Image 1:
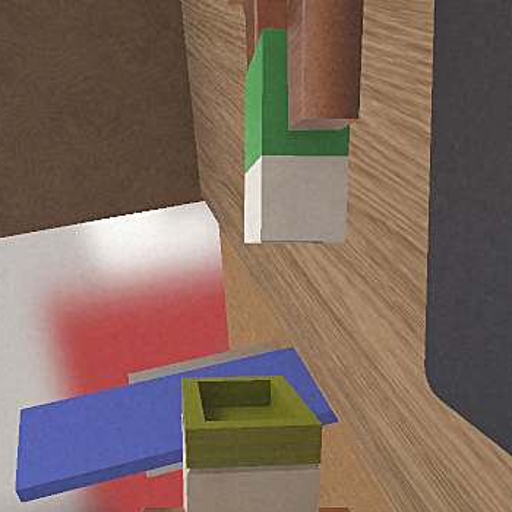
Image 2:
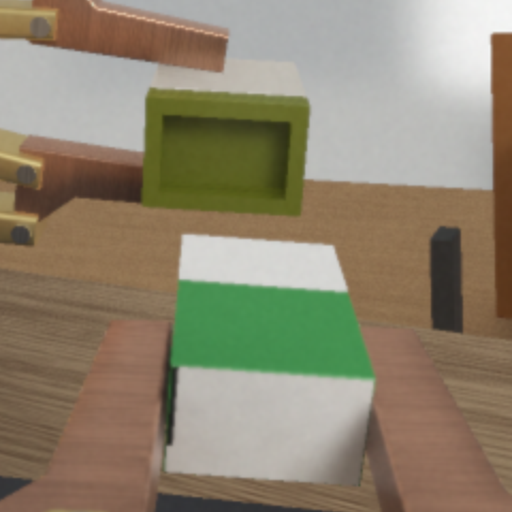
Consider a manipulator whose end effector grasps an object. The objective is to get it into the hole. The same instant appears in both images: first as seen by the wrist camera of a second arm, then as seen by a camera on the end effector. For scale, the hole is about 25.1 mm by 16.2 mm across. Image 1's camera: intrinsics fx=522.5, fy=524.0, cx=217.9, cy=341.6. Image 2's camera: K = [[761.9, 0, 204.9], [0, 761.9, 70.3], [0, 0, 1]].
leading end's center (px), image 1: [289, 242]
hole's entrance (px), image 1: [242, 398]
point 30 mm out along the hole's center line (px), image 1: [243, 241]
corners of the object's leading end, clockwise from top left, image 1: [244, 243], [260, 242], [345, 242], [311, 243]
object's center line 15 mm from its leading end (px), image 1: [291, 162]
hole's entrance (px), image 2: [224, 157]
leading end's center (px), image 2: [253, 281]
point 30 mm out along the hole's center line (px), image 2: [223, 223]
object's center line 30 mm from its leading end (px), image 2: [265, 405]
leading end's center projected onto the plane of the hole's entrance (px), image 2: [249, 206]
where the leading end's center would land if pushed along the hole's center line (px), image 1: [285, 388]
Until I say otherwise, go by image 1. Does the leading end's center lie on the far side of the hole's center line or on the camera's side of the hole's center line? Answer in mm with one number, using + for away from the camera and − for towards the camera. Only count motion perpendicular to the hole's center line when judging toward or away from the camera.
7.2
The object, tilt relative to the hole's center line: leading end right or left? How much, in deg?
0°
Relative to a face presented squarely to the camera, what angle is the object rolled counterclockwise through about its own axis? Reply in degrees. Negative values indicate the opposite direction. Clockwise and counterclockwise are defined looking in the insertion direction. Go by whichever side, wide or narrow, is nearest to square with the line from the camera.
12
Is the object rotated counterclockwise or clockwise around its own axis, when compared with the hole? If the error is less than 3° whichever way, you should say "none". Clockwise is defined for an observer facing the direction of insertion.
none
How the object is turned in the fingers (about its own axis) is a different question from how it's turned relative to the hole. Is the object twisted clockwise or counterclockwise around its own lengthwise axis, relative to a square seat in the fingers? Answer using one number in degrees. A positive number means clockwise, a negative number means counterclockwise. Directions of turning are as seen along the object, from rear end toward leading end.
3
